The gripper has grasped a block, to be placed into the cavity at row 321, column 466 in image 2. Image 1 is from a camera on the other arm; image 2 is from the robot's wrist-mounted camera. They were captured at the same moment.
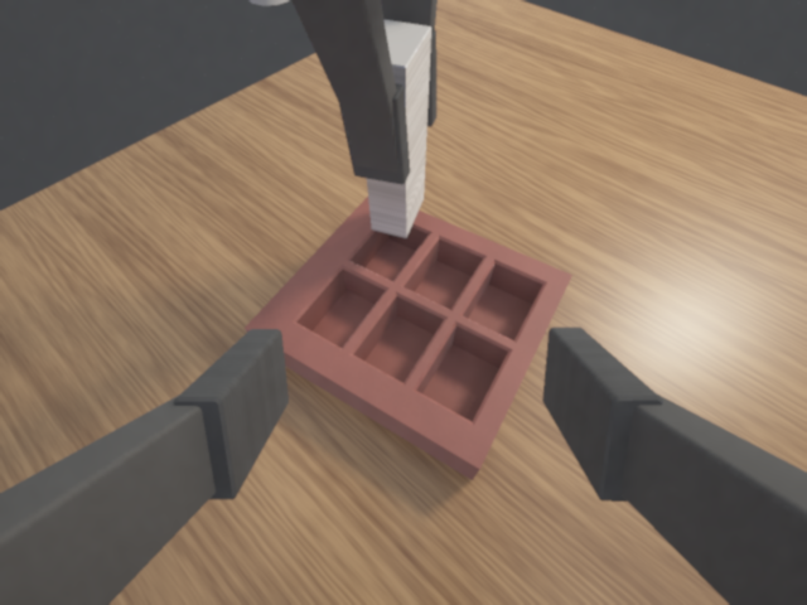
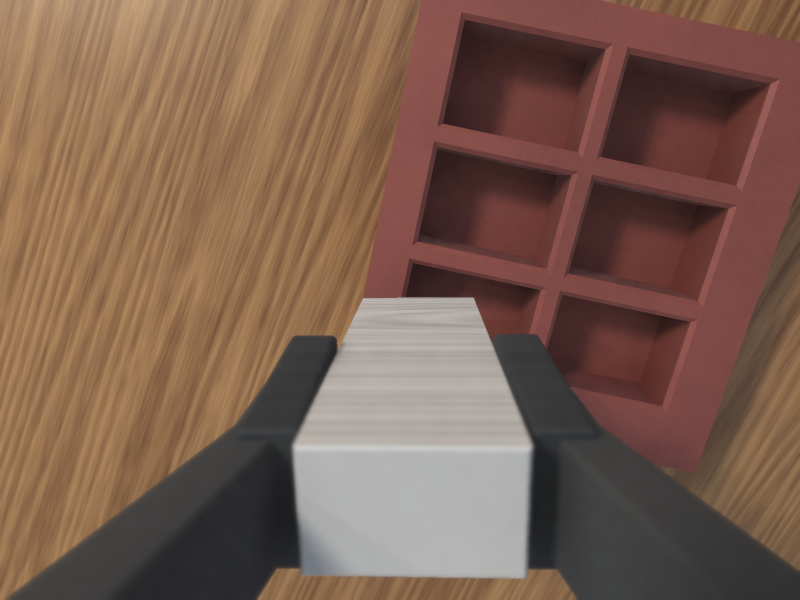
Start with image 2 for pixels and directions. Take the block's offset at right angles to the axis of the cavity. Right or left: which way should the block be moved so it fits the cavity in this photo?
right
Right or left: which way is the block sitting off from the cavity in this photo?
left
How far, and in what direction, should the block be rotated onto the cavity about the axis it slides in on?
13 degrees clockwise
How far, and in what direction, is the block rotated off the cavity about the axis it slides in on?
13 degrees counterclockwise
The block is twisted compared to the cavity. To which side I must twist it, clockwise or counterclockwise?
Clockwise
